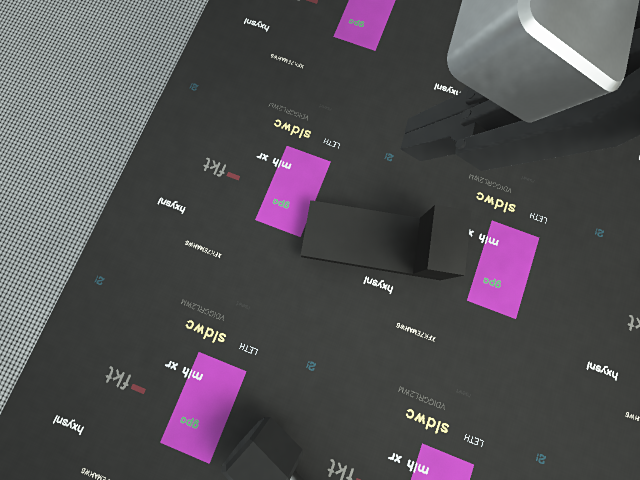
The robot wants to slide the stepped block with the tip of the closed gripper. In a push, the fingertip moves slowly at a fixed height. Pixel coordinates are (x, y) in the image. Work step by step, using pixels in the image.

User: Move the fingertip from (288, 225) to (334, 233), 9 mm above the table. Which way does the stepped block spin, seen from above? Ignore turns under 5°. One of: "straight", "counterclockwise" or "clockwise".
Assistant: Center of mass: (400, 241)
The line of the push goes through the center of mass.
That leaves almost no lever to turn it.
Answer: straight
